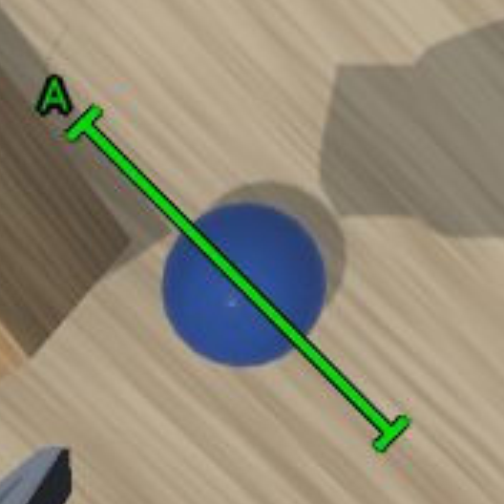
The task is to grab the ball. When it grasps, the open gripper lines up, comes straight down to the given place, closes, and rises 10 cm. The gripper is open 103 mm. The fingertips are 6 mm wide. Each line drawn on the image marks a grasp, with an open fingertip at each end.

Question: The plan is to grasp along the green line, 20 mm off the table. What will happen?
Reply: It's held firmly, and lifts cleanly.
